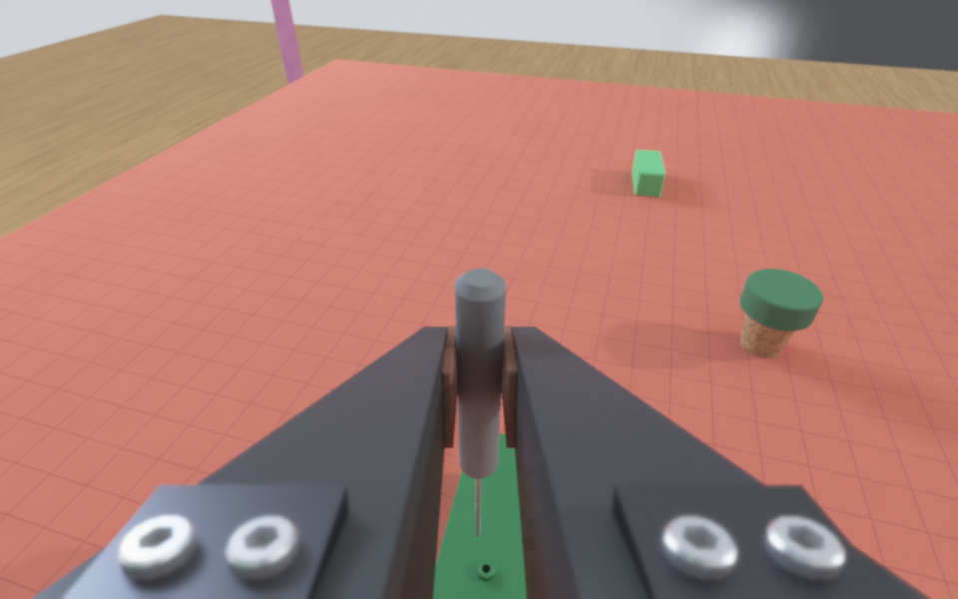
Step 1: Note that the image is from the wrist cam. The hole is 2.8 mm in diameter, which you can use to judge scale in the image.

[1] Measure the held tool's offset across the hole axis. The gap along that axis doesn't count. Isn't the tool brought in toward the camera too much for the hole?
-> No
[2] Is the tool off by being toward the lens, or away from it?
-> Away from the lens, 4 mm.
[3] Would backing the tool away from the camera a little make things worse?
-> Yes
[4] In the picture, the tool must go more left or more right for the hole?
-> More right
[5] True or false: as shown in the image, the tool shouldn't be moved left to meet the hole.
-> True
